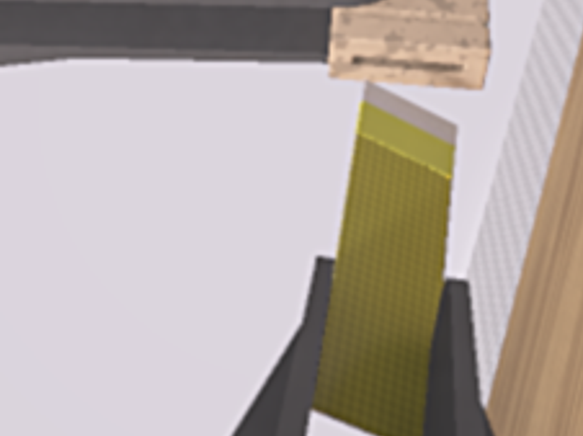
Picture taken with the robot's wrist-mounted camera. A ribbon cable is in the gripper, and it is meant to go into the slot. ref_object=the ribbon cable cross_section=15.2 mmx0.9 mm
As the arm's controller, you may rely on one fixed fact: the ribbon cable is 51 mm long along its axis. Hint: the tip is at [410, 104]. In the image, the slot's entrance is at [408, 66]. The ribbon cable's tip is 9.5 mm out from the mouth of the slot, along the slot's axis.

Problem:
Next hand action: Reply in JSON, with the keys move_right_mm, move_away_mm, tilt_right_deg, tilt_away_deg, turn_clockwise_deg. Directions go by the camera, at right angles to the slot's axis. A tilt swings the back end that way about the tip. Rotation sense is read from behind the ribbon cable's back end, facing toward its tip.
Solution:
{"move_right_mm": -0.4, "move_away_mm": 2.3, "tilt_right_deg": 4, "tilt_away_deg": 3, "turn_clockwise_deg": -26}
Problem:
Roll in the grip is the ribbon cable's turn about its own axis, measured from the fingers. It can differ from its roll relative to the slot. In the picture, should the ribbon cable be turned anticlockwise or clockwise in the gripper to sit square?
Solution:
anticlockwise
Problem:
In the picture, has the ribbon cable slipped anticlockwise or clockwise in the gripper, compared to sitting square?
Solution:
clockwise
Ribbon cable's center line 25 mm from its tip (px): [393, 245]
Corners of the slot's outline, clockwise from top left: [353, 57], [464, 66], [462, 75], [352, 66]
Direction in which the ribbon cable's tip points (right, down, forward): [0.14, -0.71, 0.69]
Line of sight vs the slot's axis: 46°
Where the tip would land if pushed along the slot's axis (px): [411, 55]
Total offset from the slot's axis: 2 mm
